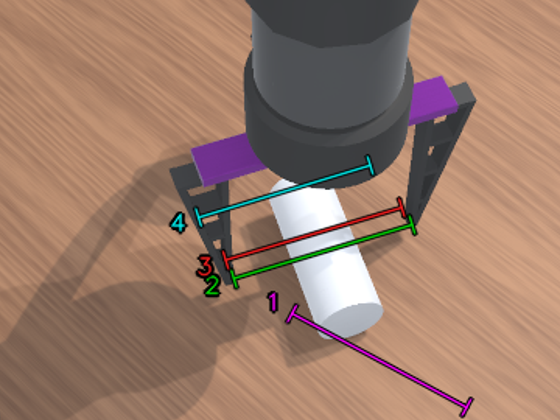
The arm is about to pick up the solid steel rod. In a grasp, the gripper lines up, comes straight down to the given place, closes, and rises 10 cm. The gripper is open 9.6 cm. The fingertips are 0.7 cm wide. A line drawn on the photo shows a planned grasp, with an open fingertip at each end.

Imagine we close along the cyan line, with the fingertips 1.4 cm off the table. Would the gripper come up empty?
Yes
